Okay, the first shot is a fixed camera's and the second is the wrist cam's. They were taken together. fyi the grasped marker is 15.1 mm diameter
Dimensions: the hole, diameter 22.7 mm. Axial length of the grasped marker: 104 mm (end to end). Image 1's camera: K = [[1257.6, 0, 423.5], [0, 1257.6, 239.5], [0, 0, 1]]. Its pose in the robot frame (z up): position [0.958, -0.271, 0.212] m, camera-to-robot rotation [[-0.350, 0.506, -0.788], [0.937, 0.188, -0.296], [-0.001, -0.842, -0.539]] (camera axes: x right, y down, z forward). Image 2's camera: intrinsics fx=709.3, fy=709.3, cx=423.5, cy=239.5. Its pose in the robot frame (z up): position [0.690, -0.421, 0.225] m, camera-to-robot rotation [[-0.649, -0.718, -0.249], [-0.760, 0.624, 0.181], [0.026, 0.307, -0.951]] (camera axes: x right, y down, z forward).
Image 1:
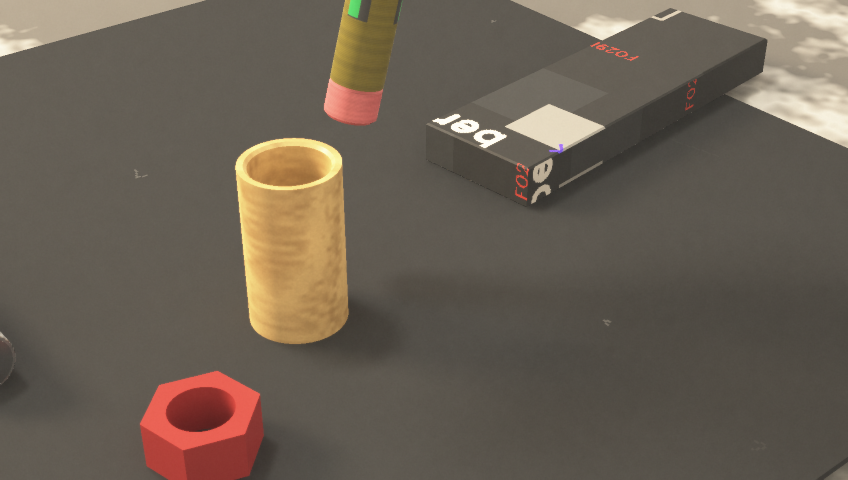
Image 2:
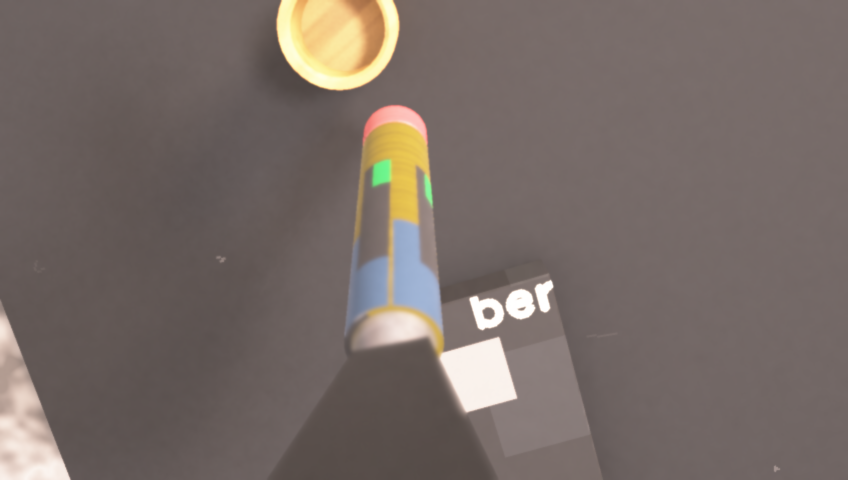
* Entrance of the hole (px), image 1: [289, 163]
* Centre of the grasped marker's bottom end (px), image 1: [349, 116]
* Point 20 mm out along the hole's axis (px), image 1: [284, 95]
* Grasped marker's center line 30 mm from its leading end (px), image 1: [371, 13]
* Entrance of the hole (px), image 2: [337, 28]
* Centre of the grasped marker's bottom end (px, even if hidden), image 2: [395, 133]
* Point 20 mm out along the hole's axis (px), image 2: [328, 31]
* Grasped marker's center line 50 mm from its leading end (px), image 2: [394, 244]
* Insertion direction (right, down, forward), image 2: [-0.03, -0.31, 0.95]
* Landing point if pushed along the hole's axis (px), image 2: [395, 132]
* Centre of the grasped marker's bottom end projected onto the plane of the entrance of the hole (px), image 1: [350, 122]

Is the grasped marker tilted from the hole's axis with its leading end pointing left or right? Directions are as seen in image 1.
Left

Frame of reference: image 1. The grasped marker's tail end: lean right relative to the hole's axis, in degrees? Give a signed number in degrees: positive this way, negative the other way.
13

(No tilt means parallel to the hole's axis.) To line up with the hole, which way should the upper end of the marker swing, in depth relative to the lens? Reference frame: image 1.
Toward the lens

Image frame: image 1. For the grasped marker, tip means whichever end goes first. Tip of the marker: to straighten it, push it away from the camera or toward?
Away

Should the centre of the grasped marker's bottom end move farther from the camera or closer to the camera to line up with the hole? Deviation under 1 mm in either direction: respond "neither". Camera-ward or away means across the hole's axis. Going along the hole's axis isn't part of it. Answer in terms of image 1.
Closer

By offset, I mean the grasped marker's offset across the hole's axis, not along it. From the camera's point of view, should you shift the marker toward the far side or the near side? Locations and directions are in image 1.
The near side
